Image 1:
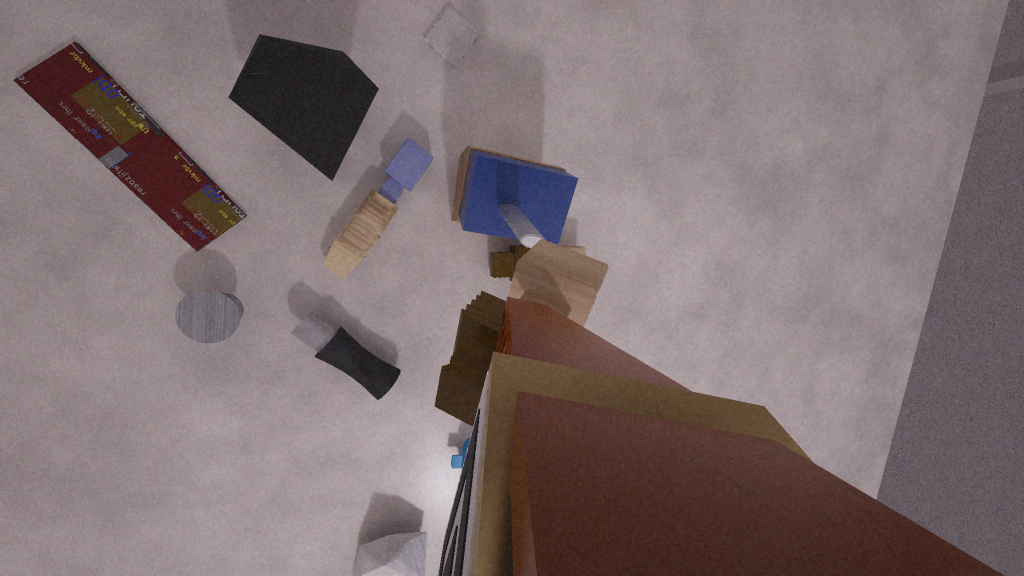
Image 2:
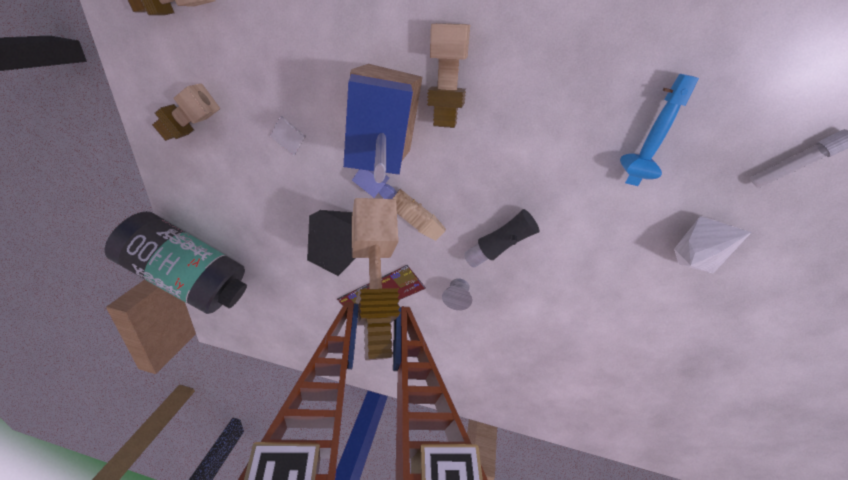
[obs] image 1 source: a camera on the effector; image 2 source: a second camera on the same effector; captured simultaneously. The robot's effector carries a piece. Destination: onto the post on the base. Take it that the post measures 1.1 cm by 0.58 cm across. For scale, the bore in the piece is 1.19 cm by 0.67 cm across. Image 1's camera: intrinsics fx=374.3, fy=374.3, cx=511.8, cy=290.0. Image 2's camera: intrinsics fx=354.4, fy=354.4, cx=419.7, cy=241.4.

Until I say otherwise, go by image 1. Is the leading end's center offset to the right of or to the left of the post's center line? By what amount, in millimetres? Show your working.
Leading end at (565, 275), post at (533, 242)
Gap along the axis ≈ 35.2 mm
Pushed straight on, it lands at (534, 236)
Its miss has a component of 0.3 px right
Scale that way ≈ 2.52 px/mm
Offset = 0.3 / 2.52 = 0.1 mm
Answer: right, 0.1 mm
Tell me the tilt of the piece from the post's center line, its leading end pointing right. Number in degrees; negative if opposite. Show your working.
Leading end at (565, 275)
50 mm back along its center line: (497, 374)
If it were straight, that would be at (657, 387)
The difference has a component of 144.7 px left
At about 5.07 px/mm, that's 144.7 / 5.07 = 28.5 mm
Its rear end leans asin(28.5 / 50) = 35° that way, so its leading end points right
Answer: 35
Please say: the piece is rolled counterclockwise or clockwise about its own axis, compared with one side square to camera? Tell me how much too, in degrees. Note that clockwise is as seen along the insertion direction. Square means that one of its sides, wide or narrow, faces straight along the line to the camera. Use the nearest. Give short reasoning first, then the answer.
Across its leading end, its midline runs from (532, 261) to (600, 288)
Square to the camera, that would run from (535, 255) to (596, 295)
So it's rolled about 14° counterclockwise
Answer: counterclockwise, 14°
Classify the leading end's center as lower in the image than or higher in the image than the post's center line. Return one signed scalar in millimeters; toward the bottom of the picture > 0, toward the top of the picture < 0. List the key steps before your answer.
Leading end at (565, 275), post at (533, 242)
Gap along the axis ≈ 35.2 mm
Pushed straight on, it lands at (534, 236)
Its miss has a component of 5.5 px toward the top of the picture
Scale that way ≈ 2.47 px/mm
Offset = 5.5 / 2.47 = 2.2 mm
Answer: -2.2
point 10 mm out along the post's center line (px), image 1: (541, 251)
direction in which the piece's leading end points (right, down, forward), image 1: [0.38, -0.41, 0.83]
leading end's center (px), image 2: (372, 209)
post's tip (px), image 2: (379, 173)
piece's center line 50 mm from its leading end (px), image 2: (377, 331)
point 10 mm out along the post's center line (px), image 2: (379, 182)
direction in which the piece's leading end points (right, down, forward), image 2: [-0.08, -0.94, 0.33]
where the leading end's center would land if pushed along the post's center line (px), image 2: (375, 174)
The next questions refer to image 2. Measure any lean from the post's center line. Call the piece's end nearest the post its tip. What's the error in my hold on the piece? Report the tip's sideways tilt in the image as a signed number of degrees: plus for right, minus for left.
-5°
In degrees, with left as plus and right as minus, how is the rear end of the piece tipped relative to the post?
-5°
